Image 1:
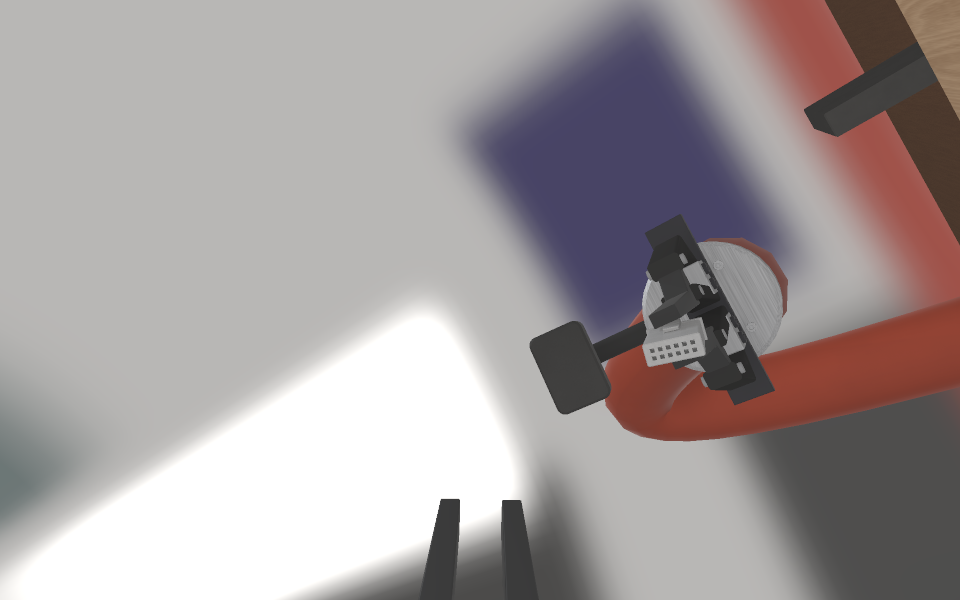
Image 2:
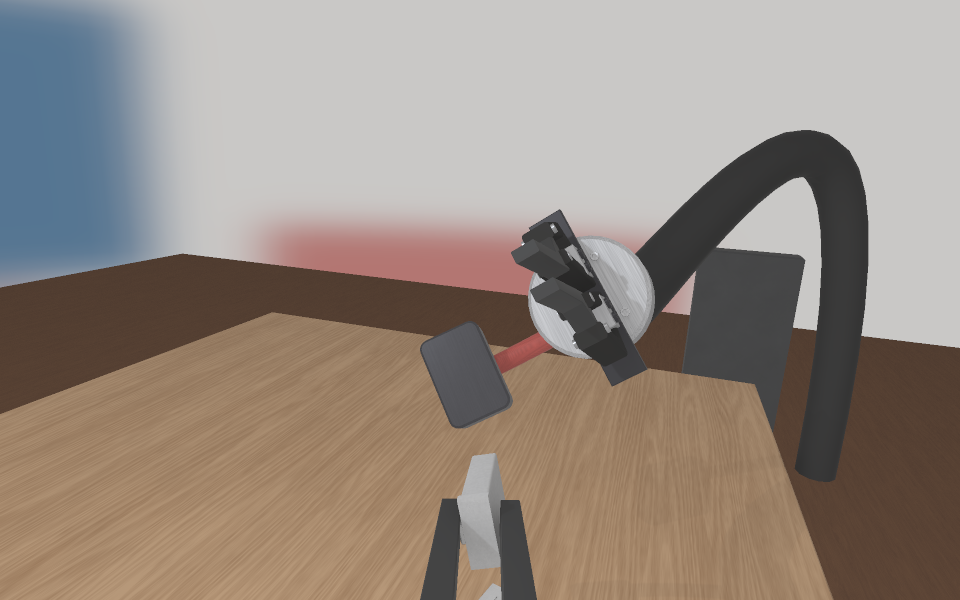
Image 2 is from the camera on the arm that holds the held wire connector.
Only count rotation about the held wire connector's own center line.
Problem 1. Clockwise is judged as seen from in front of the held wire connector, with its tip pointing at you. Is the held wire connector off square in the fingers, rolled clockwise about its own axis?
Yes
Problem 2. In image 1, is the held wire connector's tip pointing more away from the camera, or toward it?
Toward
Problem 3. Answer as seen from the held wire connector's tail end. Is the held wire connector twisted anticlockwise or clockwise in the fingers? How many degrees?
Anticlockwise, 12°
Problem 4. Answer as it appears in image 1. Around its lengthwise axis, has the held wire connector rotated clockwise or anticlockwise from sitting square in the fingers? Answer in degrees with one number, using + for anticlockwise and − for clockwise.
-12
